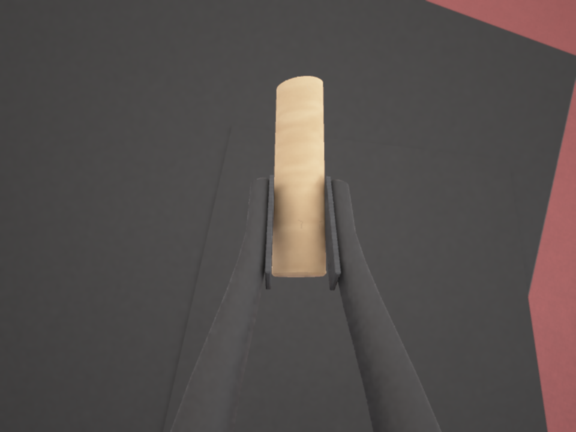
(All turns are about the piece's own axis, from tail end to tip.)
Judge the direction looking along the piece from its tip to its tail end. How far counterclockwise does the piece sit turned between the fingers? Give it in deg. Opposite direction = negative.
-22
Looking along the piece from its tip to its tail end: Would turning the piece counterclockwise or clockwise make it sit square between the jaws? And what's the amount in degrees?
22° counterclockwise
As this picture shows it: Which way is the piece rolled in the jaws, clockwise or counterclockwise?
Counterclockwise
